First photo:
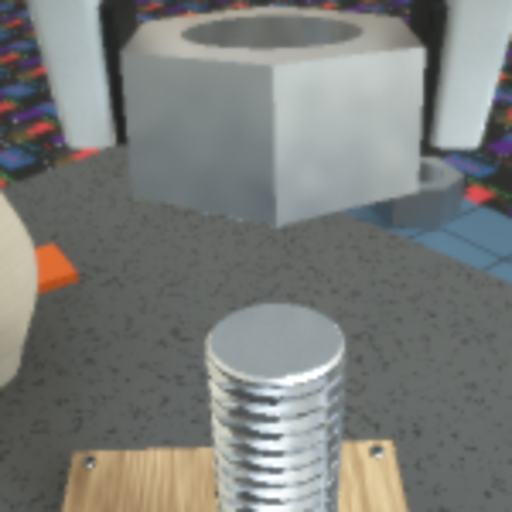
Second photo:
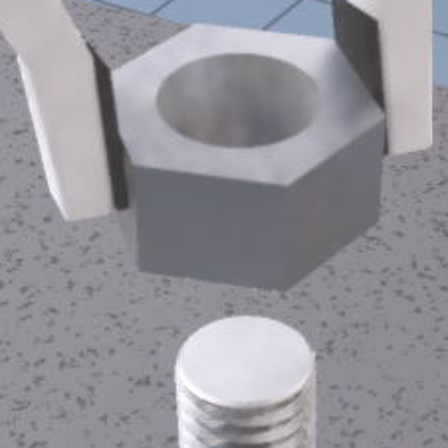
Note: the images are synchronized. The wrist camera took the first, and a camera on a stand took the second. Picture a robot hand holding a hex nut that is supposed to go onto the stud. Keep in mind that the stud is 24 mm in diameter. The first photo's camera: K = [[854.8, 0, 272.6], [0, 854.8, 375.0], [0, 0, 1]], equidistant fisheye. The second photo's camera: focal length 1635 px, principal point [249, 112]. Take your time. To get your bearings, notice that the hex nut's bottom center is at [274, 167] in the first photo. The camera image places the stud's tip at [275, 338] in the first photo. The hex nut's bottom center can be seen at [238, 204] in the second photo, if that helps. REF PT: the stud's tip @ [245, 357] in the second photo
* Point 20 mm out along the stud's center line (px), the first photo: [274, 231]
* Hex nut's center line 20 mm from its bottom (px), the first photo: [272, 33]
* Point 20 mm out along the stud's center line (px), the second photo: [242, 263]
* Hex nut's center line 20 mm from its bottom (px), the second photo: [239, 100]
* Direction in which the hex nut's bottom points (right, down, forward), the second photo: [-0.01, 0.81, 0.58]
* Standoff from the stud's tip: 31.1 mm
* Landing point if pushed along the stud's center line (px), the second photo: [243, 354]
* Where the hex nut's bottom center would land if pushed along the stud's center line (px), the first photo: [276, 341]

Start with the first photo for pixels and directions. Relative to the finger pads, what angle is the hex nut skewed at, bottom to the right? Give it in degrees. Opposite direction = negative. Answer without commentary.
1

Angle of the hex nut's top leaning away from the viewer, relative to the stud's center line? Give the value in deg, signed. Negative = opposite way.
3

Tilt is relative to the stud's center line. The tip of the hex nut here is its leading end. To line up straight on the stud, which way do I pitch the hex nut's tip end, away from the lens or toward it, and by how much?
Away from the lens, 3°

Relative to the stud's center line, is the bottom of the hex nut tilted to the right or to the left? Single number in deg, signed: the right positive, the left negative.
0

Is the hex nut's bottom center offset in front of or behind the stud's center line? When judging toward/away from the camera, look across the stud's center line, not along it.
In front

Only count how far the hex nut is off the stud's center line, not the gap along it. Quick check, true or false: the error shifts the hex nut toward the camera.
True

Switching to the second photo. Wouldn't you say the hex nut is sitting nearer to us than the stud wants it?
No

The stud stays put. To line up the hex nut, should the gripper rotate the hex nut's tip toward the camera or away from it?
Rotate the tip 3° toward the camera.

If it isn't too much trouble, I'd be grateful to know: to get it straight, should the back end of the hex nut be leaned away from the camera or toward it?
Away
